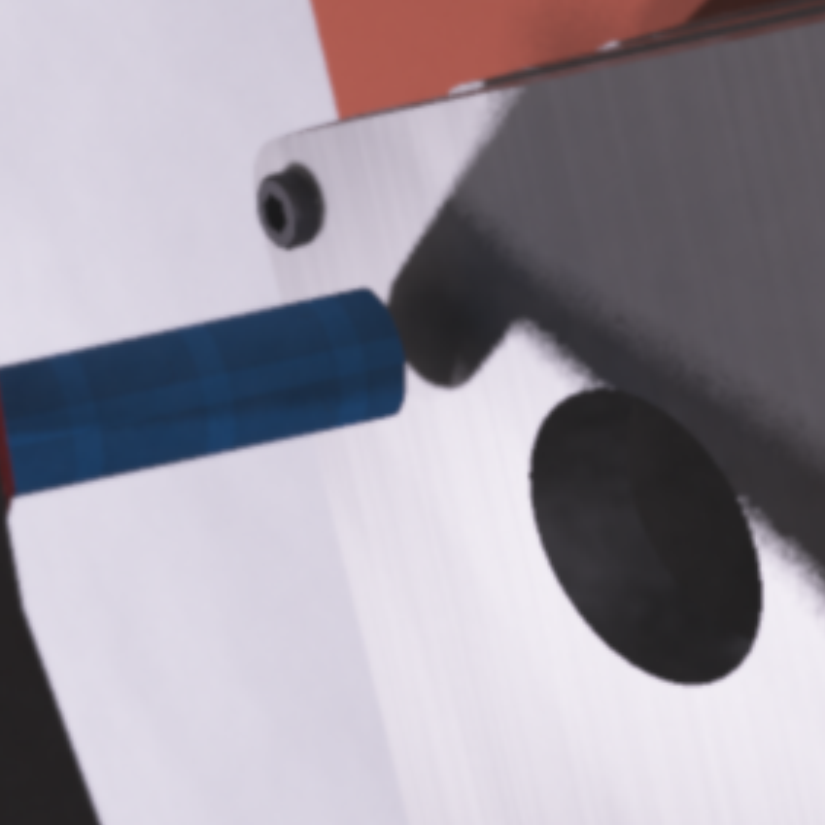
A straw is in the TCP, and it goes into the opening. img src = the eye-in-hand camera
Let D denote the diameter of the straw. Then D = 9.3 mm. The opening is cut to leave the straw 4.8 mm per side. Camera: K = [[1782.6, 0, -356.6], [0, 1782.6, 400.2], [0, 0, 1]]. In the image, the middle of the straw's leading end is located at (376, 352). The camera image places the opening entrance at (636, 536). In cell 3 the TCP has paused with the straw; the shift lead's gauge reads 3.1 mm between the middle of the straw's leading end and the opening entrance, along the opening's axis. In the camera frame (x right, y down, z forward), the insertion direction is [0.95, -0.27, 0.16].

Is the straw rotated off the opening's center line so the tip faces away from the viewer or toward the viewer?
Toward
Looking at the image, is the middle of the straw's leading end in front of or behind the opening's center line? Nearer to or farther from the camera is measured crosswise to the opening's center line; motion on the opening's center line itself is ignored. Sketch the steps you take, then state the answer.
Tip at (376, 352), opening at (636, 536)
Gap along the axis ≈ 3.1 mm
Pushed straight in, it lands at (415, 340)
Its miss has a component of 131.0 px away from the viewer
Scale that way ≈ 9.3 px/mm
Offset = 131.0 / 9.3 = 14.1 mm
Answer: Behind
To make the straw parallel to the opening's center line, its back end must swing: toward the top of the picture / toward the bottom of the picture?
Down
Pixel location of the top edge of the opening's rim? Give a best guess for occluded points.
(577, 391)
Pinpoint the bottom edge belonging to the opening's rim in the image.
(698, 686)
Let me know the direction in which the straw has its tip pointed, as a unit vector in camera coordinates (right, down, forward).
[0.98, -0.21, -0.02]
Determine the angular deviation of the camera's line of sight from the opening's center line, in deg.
55°
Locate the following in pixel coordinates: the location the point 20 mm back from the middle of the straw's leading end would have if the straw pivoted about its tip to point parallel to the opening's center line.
(117, 431)
